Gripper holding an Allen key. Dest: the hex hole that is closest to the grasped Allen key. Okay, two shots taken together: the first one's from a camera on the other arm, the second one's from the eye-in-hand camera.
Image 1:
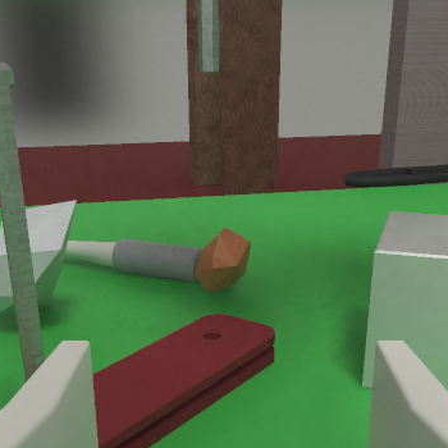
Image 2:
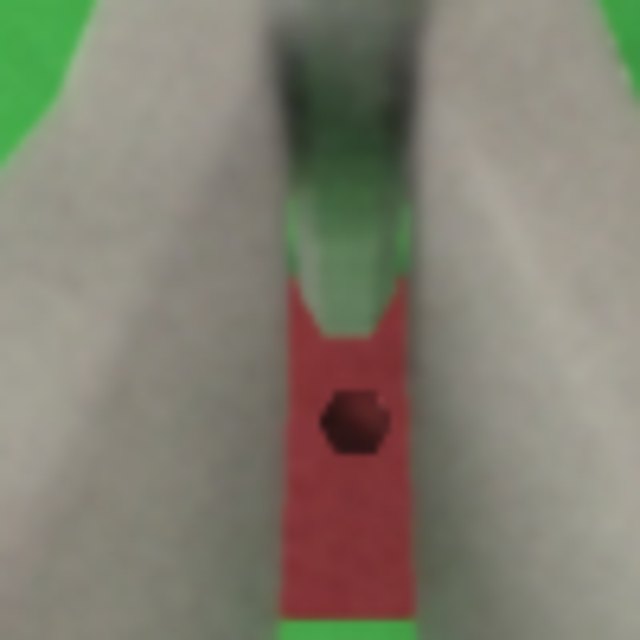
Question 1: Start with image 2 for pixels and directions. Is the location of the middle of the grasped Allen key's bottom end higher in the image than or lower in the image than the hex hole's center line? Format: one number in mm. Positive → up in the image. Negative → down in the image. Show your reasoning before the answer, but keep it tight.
Tip at (347, 294), hex hole at (355, 422)
Gap along the axis ≈ 72.9 mm
Pushed straight in, it lands at (347, 430)
Its miss has a component of 7.9 px down in the image
Scale that way ≈ 13.0 px/mm
Offset = 7.9 / 13.0 = 0.6 mm
Final answer: -0.6
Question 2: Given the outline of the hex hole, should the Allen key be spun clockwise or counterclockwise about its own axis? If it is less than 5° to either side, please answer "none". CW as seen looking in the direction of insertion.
none
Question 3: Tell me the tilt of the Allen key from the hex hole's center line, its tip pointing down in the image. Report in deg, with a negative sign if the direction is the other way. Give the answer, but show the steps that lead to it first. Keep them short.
Tip at (347, 294)
50 mm back along its center line: (347, 98)
If it were straight, that would be at (347, 98)
The difference has a component of 0.0 px up in the image
At about 26.41 px/mm, that's 0.0 / 26.41 = 0.0 mm
Its back end leans asin(0.0 / 50) = 0° that way
Final answer: 0
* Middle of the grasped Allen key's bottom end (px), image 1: (208, 72)
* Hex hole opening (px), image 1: (212, 335)
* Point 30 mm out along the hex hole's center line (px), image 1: (210, 237)
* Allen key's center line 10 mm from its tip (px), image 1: (208, 27)
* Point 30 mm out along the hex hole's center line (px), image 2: (356, 377)
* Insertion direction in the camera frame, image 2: [0.00, 0.26, 0.96]
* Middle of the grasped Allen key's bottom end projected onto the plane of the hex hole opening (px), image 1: (212, 337)
